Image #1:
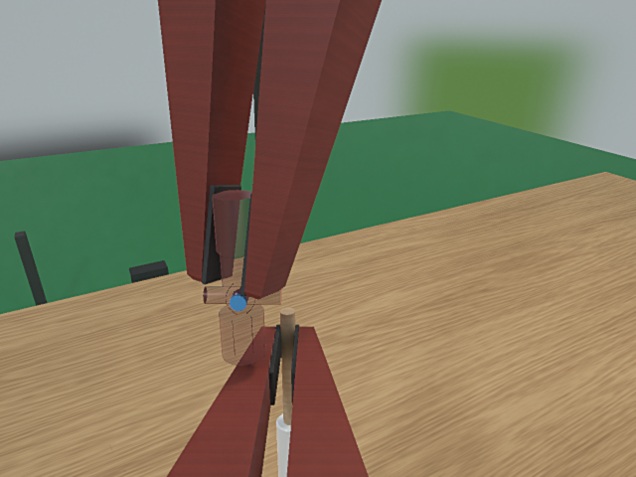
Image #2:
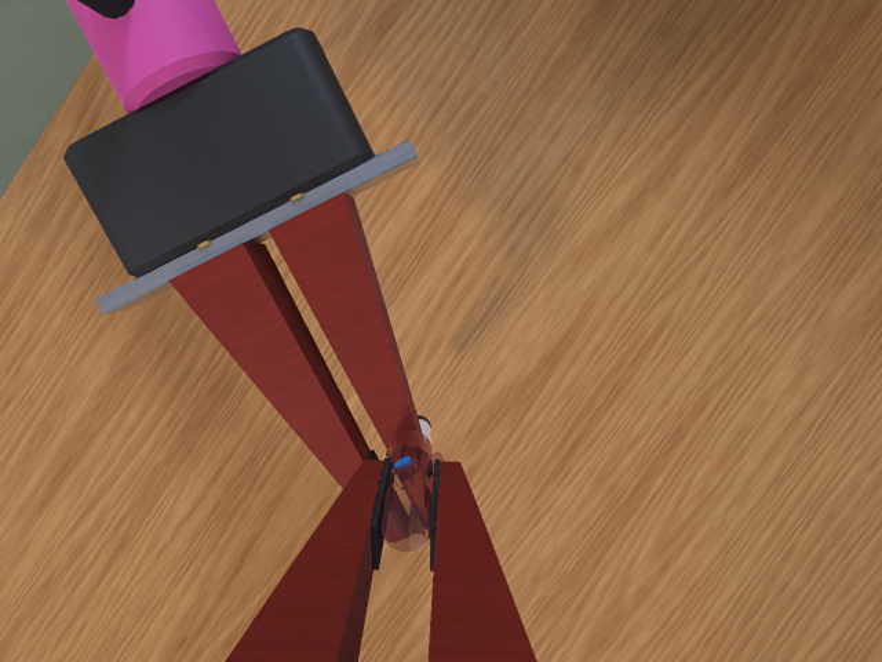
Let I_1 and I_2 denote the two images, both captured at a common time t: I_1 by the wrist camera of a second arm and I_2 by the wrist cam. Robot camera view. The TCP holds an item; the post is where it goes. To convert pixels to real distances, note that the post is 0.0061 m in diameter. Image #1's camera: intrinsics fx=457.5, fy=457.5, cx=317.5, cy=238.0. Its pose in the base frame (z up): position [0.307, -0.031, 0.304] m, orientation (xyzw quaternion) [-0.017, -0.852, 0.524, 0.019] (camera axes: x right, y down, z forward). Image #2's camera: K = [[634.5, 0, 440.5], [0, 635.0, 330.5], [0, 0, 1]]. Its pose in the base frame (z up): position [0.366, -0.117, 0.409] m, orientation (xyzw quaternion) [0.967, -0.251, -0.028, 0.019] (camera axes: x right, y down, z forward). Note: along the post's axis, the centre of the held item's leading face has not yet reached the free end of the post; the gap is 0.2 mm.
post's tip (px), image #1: (287, 311)
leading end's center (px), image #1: (244, 353)
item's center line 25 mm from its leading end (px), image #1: (239, 285)
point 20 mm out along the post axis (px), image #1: (286, 264)
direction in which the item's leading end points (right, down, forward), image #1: [0.00, 0.94, 0.33]
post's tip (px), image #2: (417, 541)
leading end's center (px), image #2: (410, 450)
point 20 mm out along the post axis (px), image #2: (416, 573)
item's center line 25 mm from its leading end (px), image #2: (409, 480)
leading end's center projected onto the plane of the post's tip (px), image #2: (410, 450)
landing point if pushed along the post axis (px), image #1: (244, 353)
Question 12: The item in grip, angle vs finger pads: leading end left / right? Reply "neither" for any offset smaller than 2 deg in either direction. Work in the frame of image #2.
left
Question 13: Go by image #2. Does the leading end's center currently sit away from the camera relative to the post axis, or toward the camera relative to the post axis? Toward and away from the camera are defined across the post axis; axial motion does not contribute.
toward
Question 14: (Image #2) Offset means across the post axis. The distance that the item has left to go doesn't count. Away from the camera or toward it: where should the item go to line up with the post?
Away from it
